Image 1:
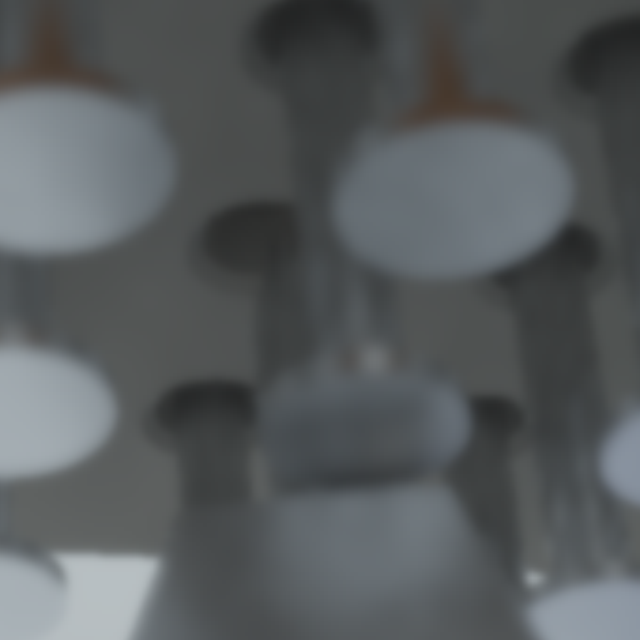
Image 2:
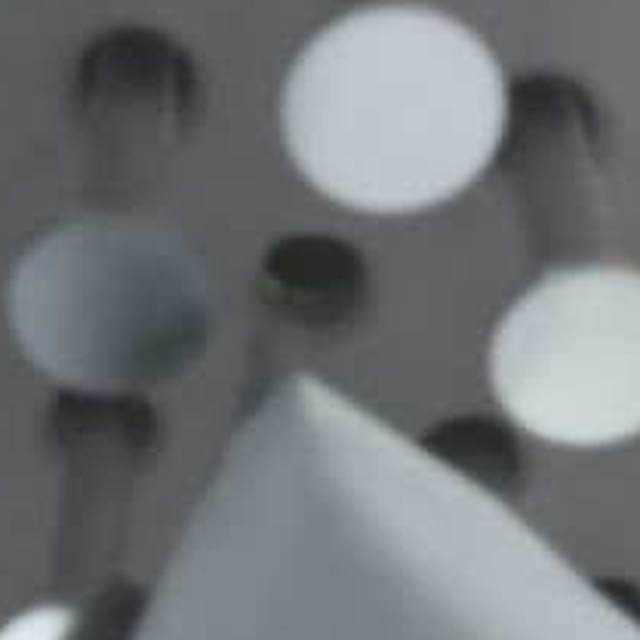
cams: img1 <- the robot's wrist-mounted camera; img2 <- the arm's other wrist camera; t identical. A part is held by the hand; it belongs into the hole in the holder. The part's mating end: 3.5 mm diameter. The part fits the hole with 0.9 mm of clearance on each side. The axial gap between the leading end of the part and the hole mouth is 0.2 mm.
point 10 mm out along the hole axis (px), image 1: (277, 437)
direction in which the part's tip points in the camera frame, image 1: [-0.09, -0.79, 0.60]
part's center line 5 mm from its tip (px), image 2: (279, 354)
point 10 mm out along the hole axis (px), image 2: (316, 406)
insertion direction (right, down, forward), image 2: [0.00, -0.60, 0.80]
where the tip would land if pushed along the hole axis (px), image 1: (280, 237)
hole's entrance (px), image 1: (261, 249)
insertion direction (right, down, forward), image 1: [-0.08, -0.85, 0.52]
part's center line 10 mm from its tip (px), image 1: (301, 413)
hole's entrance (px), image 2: (311, 289)
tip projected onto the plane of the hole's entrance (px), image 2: (287, 289)
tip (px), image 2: (287, 291)
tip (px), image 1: (280, 240)
